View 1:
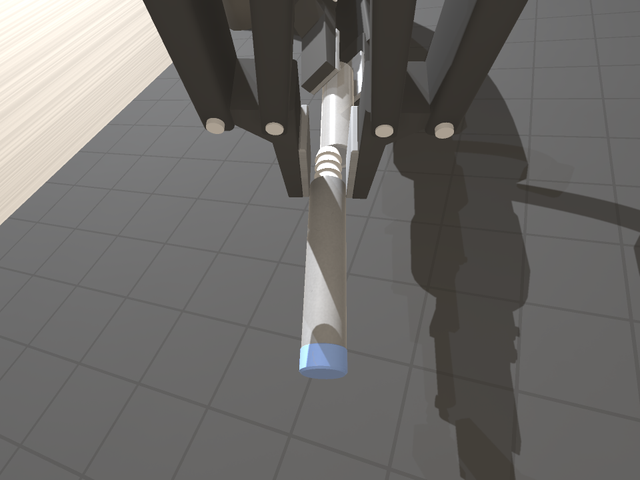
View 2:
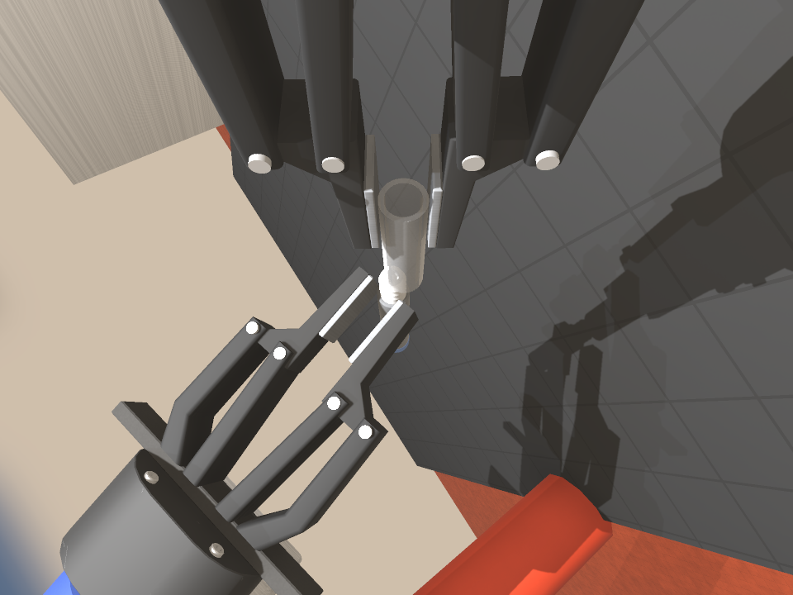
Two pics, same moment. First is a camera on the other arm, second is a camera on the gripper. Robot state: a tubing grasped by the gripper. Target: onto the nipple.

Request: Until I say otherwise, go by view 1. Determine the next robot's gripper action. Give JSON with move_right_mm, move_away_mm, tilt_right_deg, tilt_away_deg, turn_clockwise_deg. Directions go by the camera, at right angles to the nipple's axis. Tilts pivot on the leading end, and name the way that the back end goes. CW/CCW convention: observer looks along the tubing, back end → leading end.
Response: {"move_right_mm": -3.4, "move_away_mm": -2.6, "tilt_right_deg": 0, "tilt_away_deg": 0, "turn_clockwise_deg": 0}
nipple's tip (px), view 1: [328, 153]
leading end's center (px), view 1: [337, 157]
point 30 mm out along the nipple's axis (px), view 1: [329, 101]
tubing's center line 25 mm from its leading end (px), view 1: [337, 113]
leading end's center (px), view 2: [403, 275]
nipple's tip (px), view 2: [392, 275]
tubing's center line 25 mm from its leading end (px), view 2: [403, 243]
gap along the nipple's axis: 0.7 mm
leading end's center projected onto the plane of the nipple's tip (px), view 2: [403, 276]
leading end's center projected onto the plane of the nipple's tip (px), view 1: [337, 158]
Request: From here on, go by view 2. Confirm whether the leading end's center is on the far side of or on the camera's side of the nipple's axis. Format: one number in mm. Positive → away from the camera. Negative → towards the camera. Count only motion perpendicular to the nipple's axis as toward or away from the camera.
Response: -0.5
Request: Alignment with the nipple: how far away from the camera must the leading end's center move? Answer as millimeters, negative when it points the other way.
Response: 0.5
